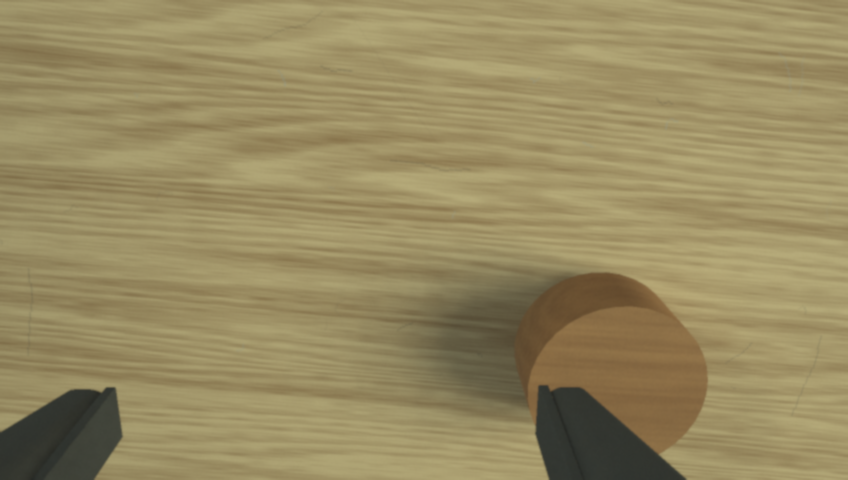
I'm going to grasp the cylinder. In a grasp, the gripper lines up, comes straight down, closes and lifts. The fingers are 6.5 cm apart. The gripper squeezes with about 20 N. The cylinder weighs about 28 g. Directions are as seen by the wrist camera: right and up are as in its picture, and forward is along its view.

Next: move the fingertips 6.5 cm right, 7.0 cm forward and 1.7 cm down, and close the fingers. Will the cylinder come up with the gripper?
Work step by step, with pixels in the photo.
Open fingertips: (493, 413) and (746, 411)
Their height above the table: 3.6 cm
Way in: clear.
Between the pads: nothing. They close 1.0 cm short of it.
Answer: No
